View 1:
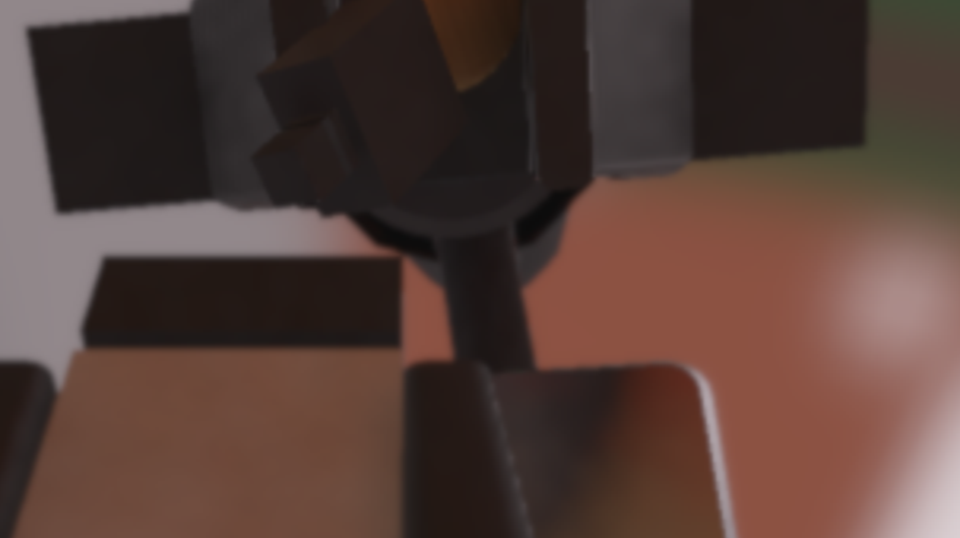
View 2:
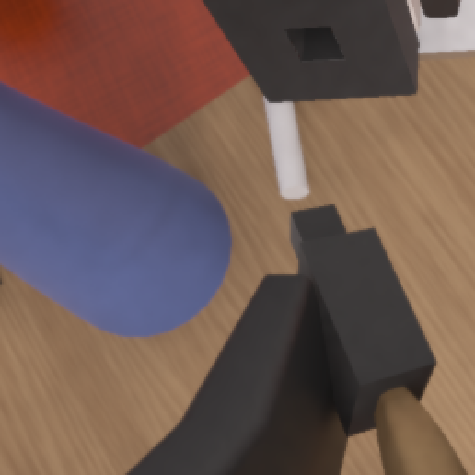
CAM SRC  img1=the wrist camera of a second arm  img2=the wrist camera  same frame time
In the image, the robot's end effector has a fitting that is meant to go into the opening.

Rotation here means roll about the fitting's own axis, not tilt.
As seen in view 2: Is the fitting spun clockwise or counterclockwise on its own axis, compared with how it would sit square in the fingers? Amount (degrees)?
18° clockwise
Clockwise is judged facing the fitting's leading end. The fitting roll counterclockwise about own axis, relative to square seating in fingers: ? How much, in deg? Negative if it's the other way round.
18
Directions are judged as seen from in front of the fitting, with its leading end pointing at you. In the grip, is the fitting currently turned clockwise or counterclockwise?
counterclockwise
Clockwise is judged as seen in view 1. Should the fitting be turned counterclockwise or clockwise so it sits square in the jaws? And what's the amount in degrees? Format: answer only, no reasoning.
18° clockwise
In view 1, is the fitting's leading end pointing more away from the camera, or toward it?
toward
